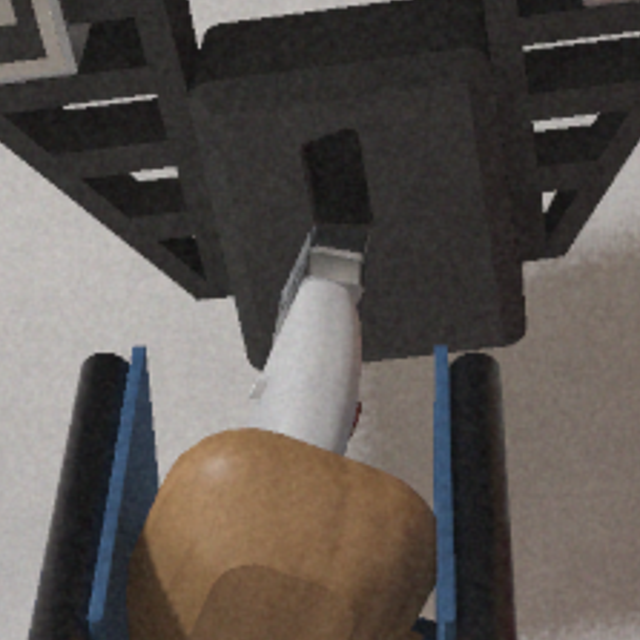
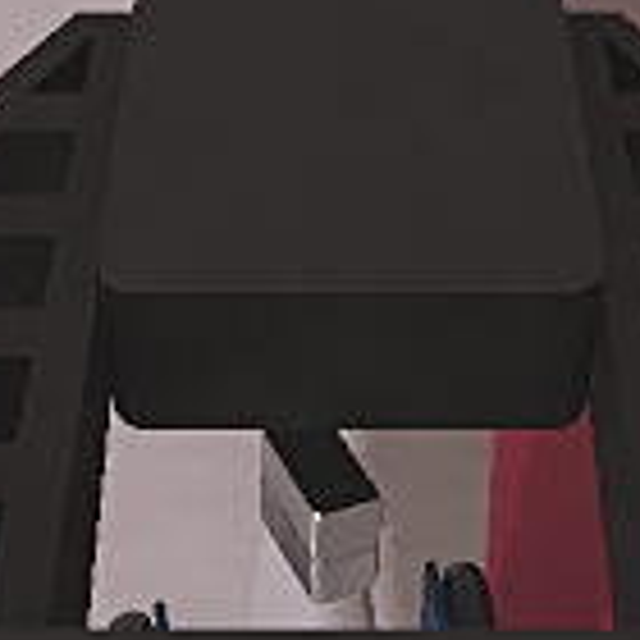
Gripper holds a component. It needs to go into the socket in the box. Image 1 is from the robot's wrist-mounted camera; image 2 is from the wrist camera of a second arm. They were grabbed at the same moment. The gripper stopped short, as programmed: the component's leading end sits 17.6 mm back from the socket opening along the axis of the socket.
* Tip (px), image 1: [322, 269]
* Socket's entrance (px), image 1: [338, 182]
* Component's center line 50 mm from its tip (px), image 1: [274, 598]
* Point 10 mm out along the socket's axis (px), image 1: [334, 233]
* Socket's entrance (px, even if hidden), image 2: [325, 298]
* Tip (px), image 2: [316, 456]
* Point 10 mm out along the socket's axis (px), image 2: [326, 386]
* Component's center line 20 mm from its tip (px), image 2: [313, 616]
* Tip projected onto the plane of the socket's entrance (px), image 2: [315, 306]
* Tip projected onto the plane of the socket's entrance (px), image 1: [329, 177]

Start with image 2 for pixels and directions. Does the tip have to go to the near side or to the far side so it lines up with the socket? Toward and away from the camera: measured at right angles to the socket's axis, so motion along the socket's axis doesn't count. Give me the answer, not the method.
Far side

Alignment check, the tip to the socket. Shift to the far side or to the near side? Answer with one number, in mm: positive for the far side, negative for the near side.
1

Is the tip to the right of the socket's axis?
No

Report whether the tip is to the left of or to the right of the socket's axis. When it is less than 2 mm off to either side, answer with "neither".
neither

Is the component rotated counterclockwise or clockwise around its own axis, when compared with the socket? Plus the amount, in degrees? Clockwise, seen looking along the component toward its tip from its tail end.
Clockwise, 31°

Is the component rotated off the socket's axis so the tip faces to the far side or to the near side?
Far side

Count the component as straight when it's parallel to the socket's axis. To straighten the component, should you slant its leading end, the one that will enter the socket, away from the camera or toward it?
toward
